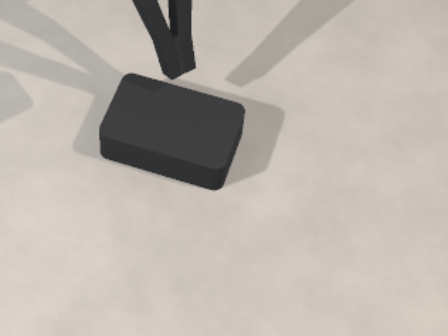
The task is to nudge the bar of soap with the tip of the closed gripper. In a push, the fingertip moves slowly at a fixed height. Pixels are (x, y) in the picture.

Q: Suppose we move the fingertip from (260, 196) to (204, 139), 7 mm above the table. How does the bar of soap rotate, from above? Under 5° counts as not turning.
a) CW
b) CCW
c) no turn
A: b
